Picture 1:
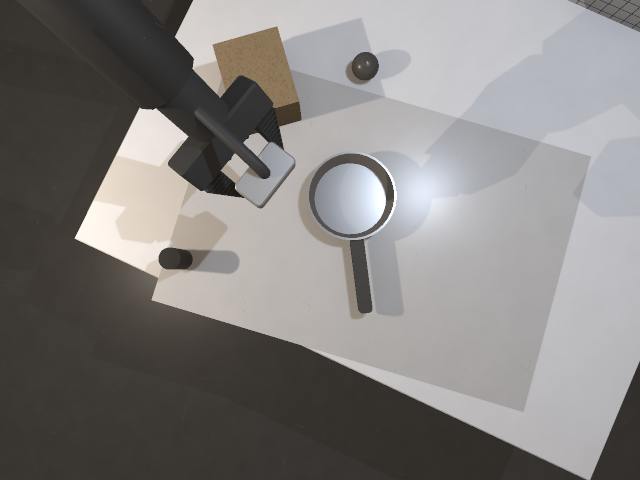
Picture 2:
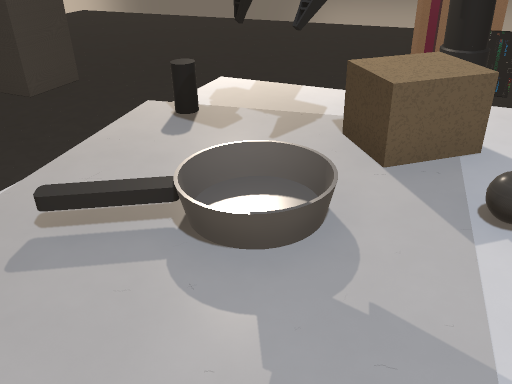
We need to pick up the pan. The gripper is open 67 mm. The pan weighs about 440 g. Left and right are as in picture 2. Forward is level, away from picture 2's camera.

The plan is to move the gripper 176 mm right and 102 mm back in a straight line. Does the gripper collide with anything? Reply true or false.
false
